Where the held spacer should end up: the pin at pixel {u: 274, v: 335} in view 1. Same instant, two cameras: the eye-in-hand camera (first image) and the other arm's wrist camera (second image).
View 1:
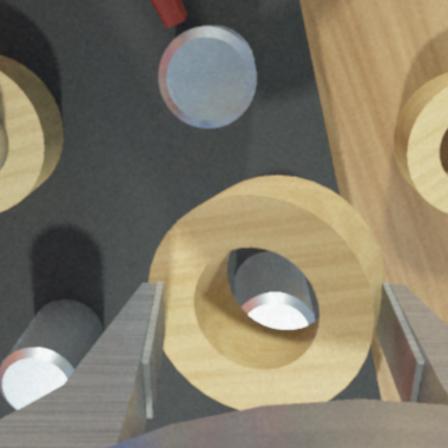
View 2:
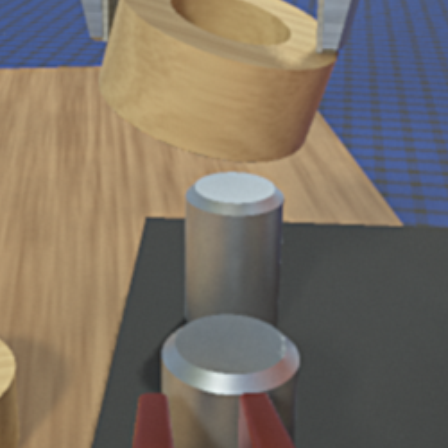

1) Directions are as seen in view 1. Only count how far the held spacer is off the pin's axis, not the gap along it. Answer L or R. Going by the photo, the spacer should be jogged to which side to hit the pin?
L
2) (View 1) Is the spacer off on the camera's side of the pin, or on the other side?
the camera's side
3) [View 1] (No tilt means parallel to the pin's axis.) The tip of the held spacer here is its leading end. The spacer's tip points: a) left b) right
b
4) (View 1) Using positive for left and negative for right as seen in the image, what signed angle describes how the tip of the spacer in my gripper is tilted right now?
-17°
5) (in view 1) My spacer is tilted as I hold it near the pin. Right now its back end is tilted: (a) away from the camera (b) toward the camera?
b
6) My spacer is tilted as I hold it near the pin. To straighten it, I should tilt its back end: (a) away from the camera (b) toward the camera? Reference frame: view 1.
a
